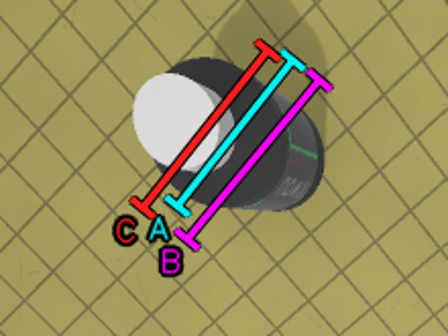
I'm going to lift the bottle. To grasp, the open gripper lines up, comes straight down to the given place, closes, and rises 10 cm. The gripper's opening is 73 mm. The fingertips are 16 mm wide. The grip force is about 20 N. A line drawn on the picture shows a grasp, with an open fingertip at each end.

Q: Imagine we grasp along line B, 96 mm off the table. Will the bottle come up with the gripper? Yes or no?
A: No
